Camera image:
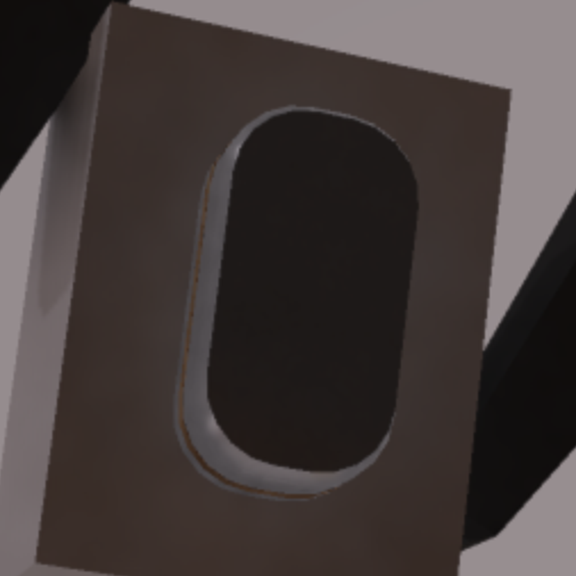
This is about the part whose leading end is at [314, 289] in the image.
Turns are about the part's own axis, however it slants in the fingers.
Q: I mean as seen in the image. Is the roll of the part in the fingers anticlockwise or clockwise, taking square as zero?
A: anticlockwise

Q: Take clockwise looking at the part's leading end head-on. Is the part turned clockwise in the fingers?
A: no

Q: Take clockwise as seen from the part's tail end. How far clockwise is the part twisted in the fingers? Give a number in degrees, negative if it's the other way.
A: 24
